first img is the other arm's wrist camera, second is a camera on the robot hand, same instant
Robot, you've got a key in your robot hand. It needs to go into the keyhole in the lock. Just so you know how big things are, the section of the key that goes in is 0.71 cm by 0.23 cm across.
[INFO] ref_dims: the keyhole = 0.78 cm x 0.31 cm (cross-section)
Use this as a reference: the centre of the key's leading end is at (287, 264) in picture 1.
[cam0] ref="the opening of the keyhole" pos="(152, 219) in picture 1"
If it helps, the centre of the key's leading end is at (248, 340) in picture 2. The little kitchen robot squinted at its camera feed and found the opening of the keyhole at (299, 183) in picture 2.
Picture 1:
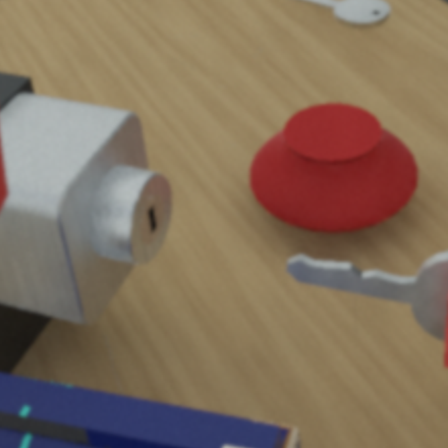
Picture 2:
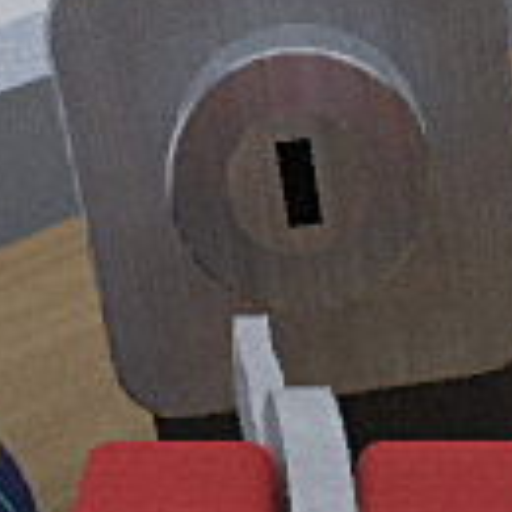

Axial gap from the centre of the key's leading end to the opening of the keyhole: 3.79 cm
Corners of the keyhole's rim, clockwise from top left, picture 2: (275, 142), (309, 137), (323, 223), (289, 228)
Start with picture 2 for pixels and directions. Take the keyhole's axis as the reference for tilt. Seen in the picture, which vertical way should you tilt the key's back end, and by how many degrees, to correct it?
Up, 2.9°
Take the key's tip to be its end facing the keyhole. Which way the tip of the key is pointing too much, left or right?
It points too much to the left.
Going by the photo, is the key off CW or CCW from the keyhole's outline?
It's off 9.0° CW.
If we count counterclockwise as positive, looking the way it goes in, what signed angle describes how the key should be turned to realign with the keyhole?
9.0°
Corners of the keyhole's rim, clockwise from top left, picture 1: (153, 203), (157, 227), (151, 234), (147, 211)
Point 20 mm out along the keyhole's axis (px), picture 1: (224, 234)
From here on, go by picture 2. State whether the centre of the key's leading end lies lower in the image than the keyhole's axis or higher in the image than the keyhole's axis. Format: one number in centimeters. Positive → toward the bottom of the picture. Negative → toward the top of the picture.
0.20
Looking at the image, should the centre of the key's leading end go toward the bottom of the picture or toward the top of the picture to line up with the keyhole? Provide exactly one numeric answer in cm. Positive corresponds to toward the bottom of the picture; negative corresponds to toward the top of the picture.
-0.20
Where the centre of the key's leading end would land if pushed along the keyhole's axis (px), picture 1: (146, 233)
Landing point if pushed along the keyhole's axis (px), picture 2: (258, 206)
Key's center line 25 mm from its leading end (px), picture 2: (279, 482)
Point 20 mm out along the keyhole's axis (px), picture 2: (298, 246)
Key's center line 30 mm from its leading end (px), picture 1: (412, 289)
